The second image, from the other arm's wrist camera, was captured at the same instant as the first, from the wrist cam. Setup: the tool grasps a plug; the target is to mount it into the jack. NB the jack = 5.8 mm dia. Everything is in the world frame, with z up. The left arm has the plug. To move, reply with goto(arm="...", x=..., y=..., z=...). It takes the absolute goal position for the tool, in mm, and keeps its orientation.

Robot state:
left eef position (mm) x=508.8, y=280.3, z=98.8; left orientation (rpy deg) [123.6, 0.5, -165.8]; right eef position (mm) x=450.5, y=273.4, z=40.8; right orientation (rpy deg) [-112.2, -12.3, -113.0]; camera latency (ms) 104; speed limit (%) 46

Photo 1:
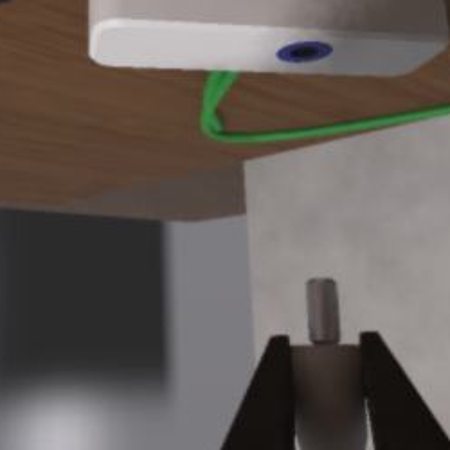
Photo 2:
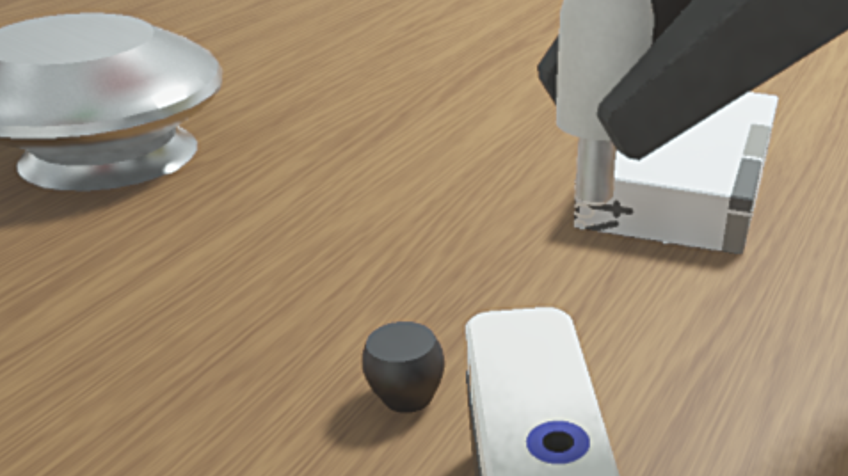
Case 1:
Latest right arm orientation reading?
[-112.2, -12.3, -113.0]

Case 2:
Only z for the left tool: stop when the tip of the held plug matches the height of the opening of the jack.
goto(arm="left", x=508.8, y=280.3, z=54.0)
